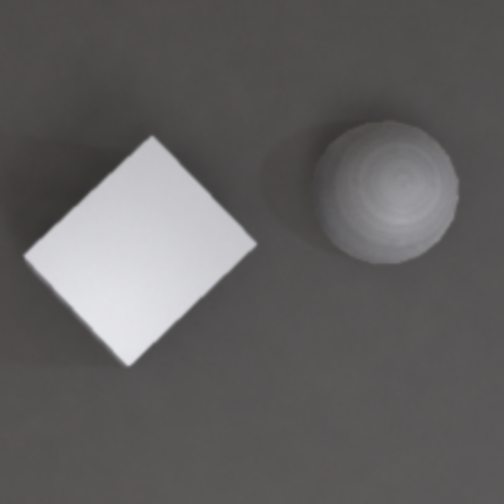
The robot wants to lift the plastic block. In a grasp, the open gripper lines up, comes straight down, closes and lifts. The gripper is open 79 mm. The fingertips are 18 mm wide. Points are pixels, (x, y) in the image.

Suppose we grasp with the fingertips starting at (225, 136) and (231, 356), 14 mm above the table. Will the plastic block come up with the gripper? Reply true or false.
false
